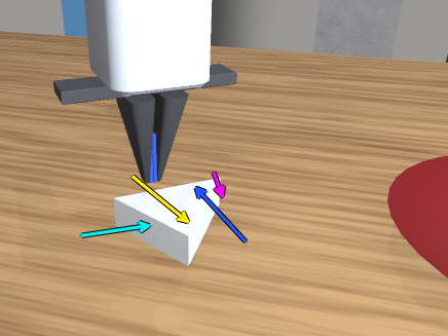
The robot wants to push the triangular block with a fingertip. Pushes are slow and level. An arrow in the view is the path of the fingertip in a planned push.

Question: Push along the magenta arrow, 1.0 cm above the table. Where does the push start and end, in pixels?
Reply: From (214, 173) to (222, 195)

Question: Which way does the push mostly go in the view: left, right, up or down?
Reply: down

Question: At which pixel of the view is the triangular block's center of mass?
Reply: (175, 216)

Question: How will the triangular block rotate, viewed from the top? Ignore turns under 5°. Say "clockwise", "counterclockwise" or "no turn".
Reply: clockwise
